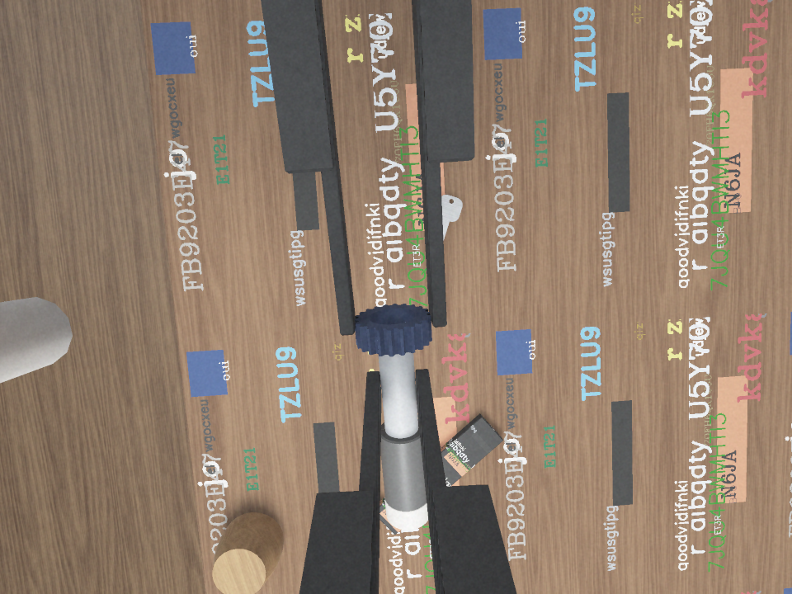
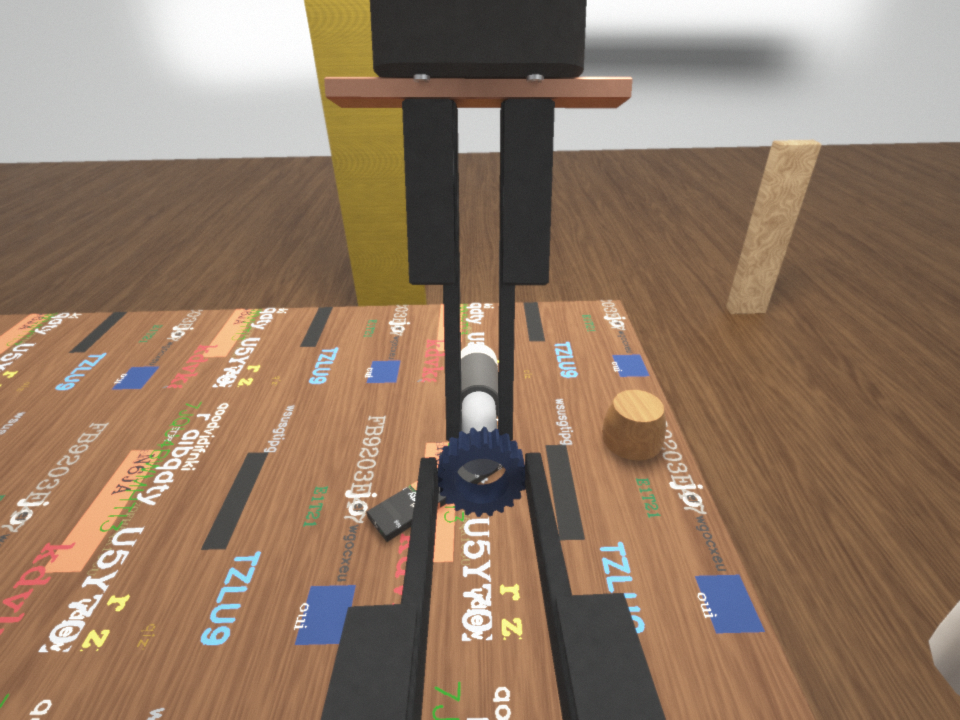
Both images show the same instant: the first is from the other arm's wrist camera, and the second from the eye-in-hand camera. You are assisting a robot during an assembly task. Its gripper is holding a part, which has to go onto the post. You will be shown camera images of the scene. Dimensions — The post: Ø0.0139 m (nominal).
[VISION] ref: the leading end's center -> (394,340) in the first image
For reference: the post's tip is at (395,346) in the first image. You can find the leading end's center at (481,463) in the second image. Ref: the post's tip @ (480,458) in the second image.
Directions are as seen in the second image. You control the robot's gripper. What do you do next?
It's lined up and straight, so slide it straight on.

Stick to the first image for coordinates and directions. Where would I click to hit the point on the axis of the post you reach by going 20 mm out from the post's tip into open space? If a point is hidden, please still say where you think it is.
(391,297)

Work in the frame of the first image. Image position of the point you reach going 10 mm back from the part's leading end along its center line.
(392,316)

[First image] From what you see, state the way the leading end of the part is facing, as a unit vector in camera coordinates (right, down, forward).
[0.07, 0.96, 0.28]

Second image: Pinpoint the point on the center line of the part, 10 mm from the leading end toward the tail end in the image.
(482,481)

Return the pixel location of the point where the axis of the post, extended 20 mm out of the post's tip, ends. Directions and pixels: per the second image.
(482,496)

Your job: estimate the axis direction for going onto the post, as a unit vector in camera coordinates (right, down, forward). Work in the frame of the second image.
[-0.03, -0.40, 0.91]

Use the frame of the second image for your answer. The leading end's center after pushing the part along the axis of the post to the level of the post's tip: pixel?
(481,459)

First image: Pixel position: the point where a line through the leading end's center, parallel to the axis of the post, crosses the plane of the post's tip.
(394,345)
